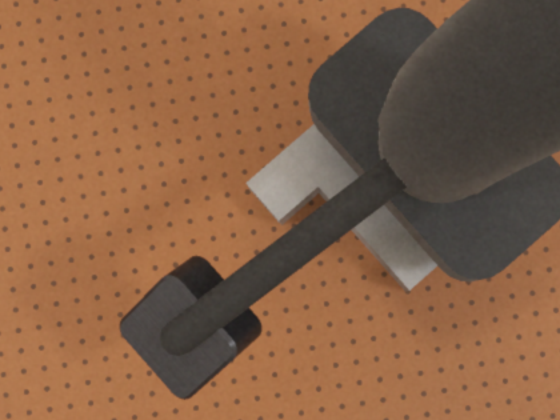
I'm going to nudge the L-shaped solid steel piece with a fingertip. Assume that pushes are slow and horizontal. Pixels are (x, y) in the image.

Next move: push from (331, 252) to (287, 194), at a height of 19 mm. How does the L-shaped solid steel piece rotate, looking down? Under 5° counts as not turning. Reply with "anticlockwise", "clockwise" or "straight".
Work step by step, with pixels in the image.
In the image, it goes mostly up.
The center of mass is at (347, 202).
The push's line passes left of the center of mass.
Pushing up, left of the center of mass, turns it clockwise.
Answer: clockwise
